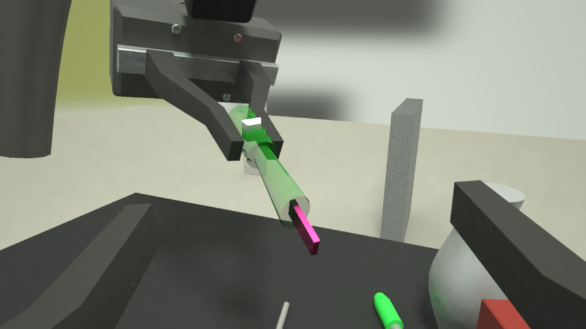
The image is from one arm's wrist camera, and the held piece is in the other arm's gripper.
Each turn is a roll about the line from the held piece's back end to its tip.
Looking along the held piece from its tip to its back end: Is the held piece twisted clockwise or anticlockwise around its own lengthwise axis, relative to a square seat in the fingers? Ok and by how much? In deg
12° anticlockwise

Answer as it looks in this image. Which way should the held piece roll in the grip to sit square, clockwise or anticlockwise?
clockwise

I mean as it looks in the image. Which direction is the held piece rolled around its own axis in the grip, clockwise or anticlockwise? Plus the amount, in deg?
12° anticlockwise
